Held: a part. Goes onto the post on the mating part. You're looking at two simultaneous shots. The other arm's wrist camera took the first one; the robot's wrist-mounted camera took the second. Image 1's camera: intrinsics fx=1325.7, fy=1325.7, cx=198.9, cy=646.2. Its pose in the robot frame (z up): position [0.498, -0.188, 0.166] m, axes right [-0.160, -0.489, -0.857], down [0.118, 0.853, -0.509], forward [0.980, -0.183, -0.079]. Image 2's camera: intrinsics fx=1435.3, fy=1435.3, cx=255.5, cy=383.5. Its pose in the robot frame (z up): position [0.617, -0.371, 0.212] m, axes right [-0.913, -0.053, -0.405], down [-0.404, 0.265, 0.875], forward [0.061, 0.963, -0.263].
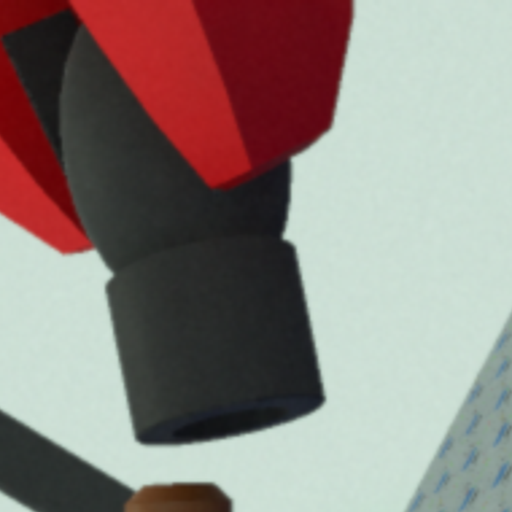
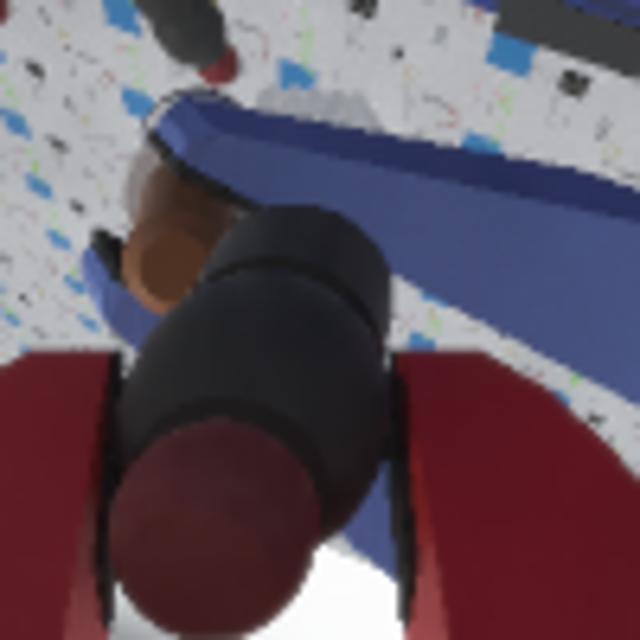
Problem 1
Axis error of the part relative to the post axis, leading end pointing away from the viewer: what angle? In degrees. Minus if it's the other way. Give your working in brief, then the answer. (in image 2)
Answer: If it were straight, the part would be seen about 17° from end-on
It's seen about 23° from end-on
Its tail end leans 23 - 17 = 6° away from the viewer, so its leading end points toward the viewer
=> -6
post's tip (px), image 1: [178, 483]
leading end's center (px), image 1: [230, 423]
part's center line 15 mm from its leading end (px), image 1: [201, 276]
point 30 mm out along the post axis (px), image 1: [163, 202]
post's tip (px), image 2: [176, 269]
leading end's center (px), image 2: [298, 294]
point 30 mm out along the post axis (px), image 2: [157, 367]
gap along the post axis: 5.4 mm
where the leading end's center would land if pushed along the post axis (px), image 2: [297, 279]
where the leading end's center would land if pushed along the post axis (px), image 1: [233, 477]

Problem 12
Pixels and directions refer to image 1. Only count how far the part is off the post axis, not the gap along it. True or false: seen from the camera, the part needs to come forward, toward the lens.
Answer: False

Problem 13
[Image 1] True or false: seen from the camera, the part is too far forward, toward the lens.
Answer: True
